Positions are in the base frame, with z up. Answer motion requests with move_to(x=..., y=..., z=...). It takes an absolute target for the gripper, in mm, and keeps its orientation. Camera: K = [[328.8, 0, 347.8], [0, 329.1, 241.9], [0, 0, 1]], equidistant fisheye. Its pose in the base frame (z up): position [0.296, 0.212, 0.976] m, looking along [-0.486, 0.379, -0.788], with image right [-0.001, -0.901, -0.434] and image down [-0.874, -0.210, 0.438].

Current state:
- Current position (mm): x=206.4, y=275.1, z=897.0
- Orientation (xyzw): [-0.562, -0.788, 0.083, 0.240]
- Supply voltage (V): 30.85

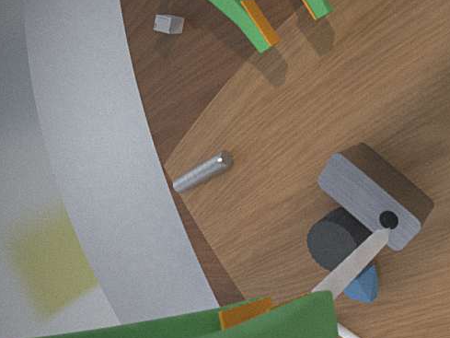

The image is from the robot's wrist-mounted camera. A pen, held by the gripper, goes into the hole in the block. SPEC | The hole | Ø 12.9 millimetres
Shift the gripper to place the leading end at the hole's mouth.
move_to(x=211.1, y=276.5, z=895.5)

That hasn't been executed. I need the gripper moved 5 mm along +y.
move_to(x=206.4, y=280.1, z=897.0)

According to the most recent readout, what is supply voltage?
30.85 V
